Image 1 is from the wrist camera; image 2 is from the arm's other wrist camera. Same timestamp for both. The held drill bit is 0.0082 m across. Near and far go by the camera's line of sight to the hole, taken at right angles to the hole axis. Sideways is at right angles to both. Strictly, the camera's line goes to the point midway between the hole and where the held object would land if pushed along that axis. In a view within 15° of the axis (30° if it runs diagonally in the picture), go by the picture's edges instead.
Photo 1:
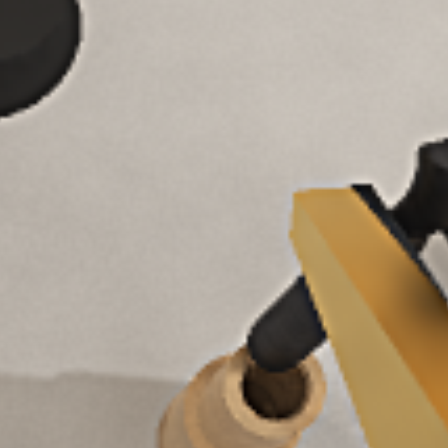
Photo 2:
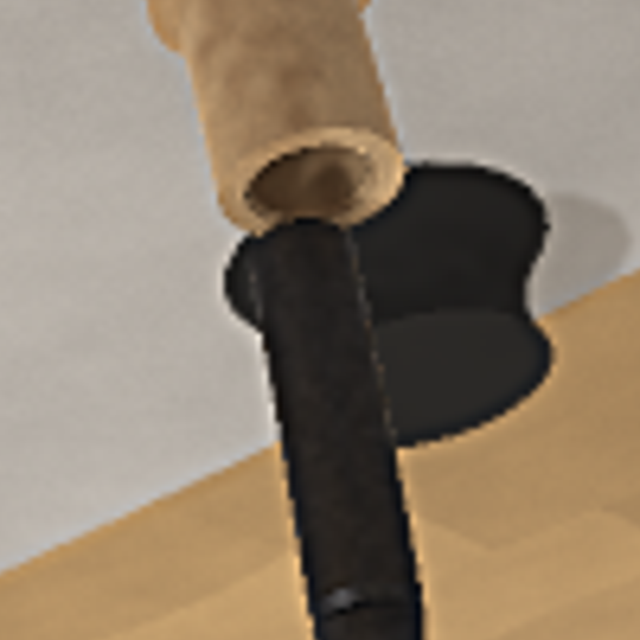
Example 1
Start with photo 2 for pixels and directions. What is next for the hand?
Move the held drill bit 2.0 mm right and 5.0 mm to the near side. Then guide it straight in.
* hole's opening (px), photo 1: [275, 386]
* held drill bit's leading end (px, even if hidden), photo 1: [274, 344]
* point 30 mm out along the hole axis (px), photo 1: [339, 330]
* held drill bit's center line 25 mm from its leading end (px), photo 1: [331, 292]
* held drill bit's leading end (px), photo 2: [298, 241]
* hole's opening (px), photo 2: [312, 185]
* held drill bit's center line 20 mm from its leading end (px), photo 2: [344, 479]
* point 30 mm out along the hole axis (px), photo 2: [397, 556]
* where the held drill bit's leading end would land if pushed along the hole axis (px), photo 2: [294, 226]
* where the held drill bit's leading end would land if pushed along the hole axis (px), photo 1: [272, 347]
